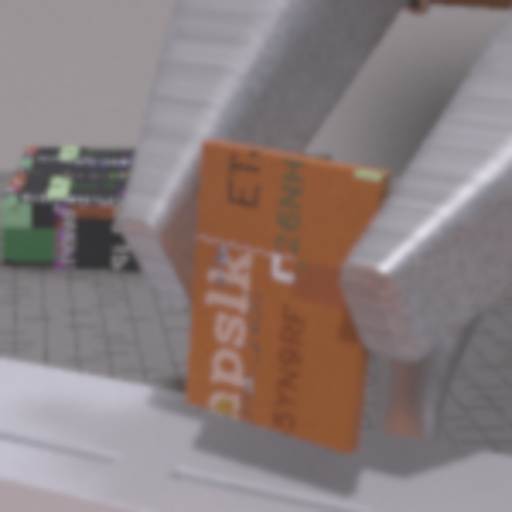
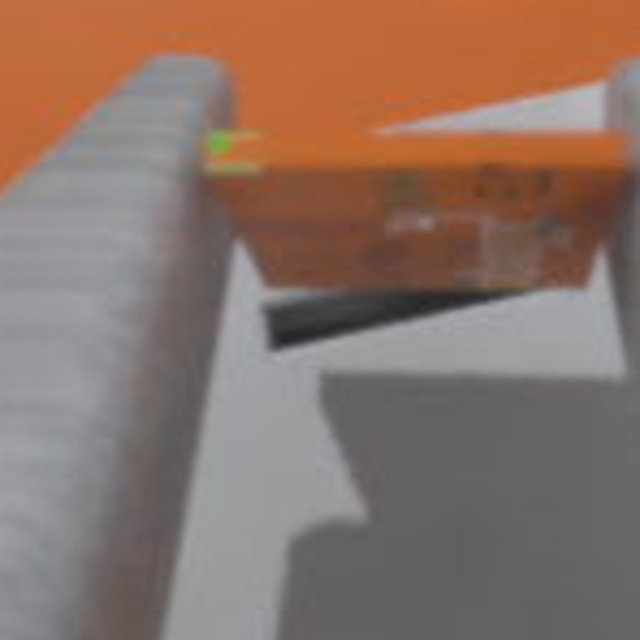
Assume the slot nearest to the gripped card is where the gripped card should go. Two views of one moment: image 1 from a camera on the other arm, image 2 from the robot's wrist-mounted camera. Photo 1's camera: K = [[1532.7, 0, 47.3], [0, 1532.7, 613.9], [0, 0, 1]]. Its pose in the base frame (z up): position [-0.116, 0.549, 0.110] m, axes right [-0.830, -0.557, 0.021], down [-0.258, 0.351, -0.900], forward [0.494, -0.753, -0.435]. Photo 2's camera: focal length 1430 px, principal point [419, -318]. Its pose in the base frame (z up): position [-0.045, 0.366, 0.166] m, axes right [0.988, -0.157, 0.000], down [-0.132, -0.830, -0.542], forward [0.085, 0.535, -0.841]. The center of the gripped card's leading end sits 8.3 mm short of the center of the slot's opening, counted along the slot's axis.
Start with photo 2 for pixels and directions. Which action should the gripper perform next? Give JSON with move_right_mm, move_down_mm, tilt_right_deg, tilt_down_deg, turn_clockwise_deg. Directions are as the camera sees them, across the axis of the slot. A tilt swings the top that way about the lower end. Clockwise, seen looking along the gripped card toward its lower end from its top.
{"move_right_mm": -0.3, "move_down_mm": 0.0, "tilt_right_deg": 2, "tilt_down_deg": 2, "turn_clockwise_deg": -12}
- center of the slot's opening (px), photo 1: [265, 491]
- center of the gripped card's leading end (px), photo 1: [269, 426]
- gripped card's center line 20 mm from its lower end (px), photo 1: [283, 262]
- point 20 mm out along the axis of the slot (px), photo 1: [279, 332]
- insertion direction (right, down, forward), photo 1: [-0.02, 0.90, 0.44]
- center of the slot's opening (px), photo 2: [421, 295]
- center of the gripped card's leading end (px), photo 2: [426, 275]
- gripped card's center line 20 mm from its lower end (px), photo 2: [419, 205]
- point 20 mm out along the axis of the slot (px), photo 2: [422, 243]
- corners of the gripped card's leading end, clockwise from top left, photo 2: [268, 261], [585, 260], [587, 289], [267, 291]
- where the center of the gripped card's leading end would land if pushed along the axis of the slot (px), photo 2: [426, 295]
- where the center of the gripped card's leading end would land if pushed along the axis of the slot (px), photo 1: [263, 491]
